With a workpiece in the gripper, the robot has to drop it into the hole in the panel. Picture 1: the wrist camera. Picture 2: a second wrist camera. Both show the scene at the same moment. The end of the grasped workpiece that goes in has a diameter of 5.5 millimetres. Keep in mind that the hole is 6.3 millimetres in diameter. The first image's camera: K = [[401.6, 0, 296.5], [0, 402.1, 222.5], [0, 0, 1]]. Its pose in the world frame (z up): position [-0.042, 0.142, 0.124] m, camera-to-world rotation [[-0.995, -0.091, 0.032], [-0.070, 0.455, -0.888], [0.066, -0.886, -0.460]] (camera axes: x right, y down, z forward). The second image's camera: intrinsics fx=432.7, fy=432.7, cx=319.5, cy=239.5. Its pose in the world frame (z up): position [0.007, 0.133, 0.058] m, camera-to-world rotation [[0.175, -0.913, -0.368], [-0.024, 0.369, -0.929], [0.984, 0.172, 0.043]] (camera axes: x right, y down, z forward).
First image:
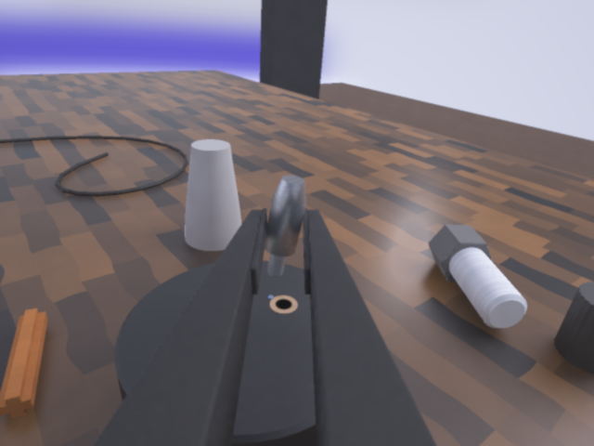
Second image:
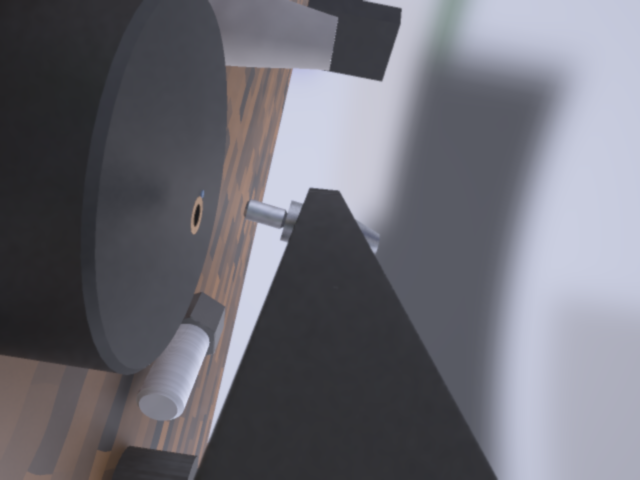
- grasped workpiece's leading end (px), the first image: [274, 273]
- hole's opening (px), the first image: [283, 304]
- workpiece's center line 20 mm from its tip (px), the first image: [284, 224]
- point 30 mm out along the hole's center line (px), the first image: [288, 232]
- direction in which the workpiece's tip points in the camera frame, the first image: [-0.19, 0.87, 0.46]
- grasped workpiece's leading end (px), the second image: [245, 208]
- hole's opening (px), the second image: [196, 215]
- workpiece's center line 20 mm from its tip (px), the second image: [317, 229]
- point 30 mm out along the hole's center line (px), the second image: [308, 234]
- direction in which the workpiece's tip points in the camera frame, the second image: [-0.95, -0.28, -0.09]
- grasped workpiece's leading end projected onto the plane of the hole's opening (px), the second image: [198, 200]
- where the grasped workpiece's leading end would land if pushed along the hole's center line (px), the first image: [273, 301]
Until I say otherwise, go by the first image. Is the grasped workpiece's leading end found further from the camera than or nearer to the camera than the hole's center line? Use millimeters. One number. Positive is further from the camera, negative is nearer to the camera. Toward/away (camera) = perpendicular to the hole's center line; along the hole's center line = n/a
1.2
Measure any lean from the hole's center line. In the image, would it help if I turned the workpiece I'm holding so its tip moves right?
Yes
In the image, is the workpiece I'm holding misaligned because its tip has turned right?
No
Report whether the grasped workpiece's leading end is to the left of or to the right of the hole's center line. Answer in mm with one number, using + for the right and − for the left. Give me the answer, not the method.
-3.9
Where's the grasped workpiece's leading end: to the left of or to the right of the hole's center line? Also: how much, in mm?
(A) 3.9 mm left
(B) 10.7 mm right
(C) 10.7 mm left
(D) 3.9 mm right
A
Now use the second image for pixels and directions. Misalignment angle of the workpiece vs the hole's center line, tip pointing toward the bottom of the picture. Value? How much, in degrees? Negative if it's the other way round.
-7
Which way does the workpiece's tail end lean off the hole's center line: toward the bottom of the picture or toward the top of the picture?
down
